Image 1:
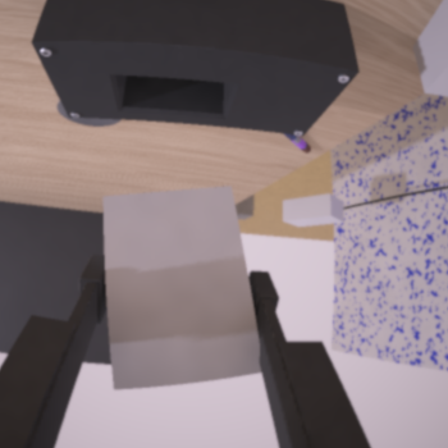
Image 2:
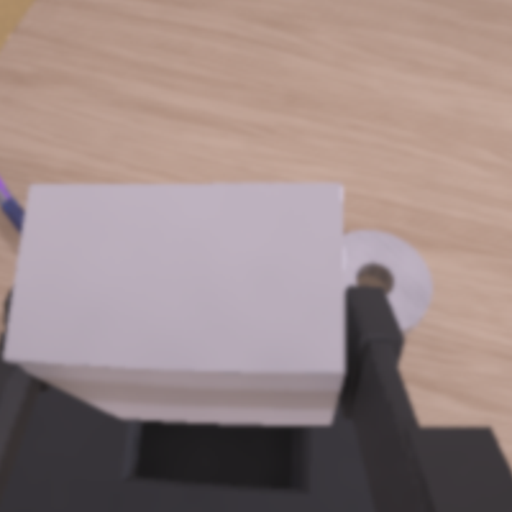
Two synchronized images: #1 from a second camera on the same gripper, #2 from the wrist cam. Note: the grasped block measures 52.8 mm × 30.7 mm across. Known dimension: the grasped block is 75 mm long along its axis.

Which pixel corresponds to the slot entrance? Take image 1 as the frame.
(173, 98)
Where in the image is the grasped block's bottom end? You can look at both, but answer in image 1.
(167, 207)
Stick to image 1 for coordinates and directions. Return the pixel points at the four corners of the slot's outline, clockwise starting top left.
(114, 77), (234, 86), (223, 117), (121, 110)
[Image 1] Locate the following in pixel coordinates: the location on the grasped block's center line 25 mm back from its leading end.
(173, 261)
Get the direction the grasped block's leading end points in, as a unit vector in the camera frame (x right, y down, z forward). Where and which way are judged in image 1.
[-0.12, -0.89, 0.44]
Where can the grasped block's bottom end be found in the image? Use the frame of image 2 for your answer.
(226, 363)
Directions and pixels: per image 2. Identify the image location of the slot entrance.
(219, 435)
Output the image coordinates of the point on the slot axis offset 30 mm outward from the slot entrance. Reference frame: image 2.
(225, 402)
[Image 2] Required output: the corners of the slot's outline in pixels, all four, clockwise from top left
(140, 381), (305, 394), (303, 488), (128, 475)
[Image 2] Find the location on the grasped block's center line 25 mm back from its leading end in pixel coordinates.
(213, 342)
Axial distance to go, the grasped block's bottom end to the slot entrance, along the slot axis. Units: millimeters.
54.2 mm
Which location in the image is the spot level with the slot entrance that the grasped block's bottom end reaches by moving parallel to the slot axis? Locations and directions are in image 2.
(215, 430)
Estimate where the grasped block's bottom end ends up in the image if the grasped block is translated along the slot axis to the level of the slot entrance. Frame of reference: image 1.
(176, 100)
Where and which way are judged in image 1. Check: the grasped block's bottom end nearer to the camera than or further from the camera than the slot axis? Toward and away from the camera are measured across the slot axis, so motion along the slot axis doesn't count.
further
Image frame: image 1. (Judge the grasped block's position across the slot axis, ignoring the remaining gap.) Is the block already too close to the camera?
No
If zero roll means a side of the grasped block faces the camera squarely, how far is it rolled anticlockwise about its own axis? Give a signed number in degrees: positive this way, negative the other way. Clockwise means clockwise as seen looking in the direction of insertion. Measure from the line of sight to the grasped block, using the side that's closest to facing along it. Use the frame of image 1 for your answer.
-2.7
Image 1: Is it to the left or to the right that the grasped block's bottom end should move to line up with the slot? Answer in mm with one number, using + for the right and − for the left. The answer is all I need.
-1.4
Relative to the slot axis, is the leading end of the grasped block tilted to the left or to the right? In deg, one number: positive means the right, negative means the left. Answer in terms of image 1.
-9.0
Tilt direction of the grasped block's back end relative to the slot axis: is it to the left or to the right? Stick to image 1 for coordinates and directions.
right
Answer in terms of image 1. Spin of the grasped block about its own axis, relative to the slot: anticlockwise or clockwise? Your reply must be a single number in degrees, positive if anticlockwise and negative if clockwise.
0.5
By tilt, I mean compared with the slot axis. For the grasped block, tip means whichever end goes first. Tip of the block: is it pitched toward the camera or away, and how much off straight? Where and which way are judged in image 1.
Away, 13.5°
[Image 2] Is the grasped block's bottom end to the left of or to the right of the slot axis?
left
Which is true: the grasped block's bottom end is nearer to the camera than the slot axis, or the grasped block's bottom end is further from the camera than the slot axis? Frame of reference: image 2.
further
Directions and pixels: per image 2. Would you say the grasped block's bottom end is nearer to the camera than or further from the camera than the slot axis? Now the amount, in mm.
1.5 mm further
